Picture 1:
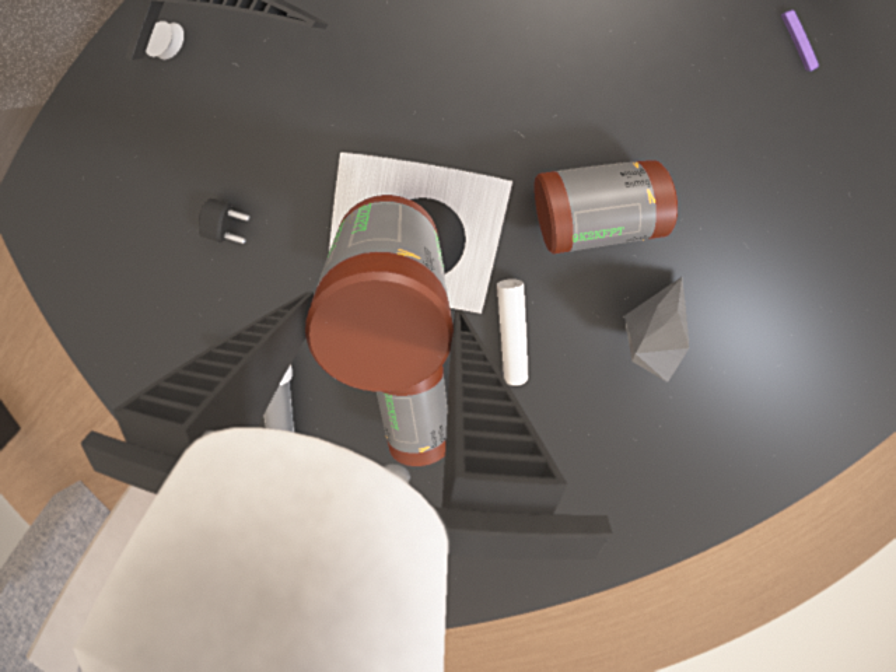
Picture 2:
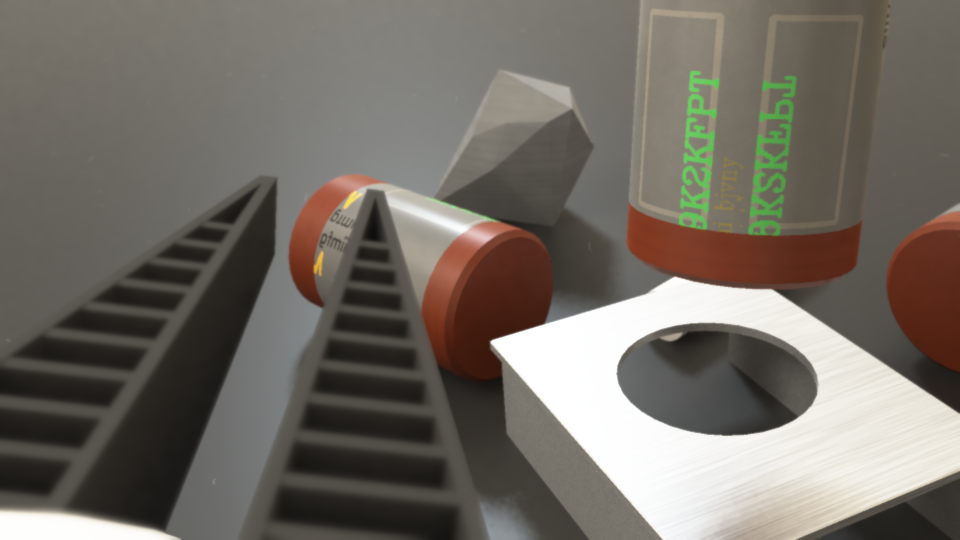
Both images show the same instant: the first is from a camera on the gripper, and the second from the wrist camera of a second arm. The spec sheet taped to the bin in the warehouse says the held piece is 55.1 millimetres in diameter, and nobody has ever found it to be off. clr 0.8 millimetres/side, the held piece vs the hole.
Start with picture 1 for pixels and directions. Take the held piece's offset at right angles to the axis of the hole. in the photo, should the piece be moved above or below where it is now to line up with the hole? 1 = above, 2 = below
2
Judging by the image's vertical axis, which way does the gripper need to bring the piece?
Down
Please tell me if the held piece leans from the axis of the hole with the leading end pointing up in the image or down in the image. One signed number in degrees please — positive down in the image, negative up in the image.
-10
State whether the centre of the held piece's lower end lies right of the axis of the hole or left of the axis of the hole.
left
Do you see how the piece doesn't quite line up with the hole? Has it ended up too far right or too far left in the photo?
It's ended up too far left.
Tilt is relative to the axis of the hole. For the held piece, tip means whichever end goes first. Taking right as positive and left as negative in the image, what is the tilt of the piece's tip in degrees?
-6°
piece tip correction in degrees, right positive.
6
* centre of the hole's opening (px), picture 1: [422, 239]
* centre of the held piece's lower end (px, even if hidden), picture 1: [387, 241]
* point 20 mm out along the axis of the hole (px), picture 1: [420, 247]
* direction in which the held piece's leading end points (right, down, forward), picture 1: [-0.09, -0.60, 0.79]
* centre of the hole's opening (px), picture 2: [715, 374]
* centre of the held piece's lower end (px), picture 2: [738, 256]
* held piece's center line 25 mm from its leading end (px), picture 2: [747, 157]
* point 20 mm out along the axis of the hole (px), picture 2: [718, 314]
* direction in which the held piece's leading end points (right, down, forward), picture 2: [-0.01, 0.95, 0.30]
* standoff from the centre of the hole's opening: 48.5 mm
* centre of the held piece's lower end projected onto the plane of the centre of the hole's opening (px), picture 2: [728, 414]
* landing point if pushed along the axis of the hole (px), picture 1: [399, 223]
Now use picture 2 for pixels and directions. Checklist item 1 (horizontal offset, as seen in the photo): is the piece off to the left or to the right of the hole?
Right
